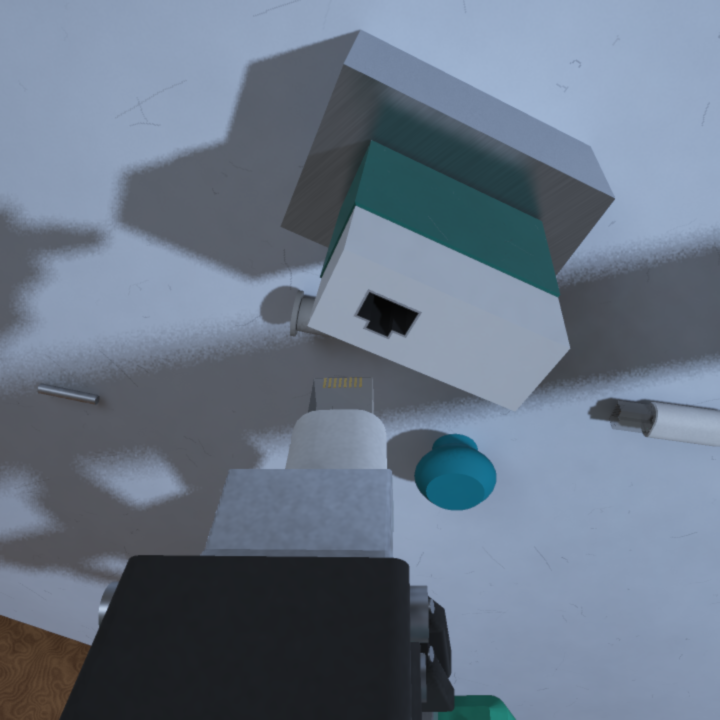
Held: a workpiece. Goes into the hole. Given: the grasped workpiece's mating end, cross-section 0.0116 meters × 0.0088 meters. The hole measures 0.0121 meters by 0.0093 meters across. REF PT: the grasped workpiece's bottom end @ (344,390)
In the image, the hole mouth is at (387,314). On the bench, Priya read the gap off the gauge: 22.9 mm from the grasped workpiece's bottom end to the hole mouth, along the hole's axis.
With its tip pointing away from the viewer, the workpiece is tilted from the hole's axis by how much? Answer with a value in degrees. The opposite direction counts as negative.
+10
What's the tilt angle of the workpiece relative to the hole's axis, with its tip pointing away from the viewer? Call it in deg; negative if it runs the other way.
+10
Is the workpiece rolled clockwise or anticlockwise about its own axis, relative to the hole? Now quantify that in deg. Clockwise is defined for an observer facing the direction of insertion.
27° anticlockwise
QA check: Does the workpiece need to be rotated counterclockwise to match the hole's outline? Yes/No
No
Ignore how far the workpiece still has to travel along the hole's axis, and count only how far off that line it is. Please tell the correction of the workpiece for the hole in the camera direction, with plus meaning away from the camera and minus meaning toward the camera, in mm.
-4.0 mm
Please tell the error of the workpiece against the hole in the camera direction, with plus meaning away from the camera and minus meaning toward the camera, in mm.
+4.0 mm
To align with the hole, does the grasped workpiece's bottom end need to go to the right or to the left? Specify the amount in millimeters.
6.4 mm right
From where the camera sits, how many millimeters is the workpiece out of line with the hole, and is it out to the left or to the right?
6.4 mm, to the left
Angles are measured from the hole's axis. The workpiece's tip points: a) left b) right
a
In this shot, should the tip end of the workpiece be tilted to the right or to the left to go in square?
It should be tilted to the right.
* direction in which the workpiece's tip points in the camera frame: [0.03, -0.50, 0.87]
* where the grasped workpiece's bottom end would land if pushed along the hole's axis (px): (357,323)
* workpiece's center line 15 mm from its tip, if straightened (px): (333,446)
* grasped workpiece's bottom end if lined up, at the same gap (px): (378,381)
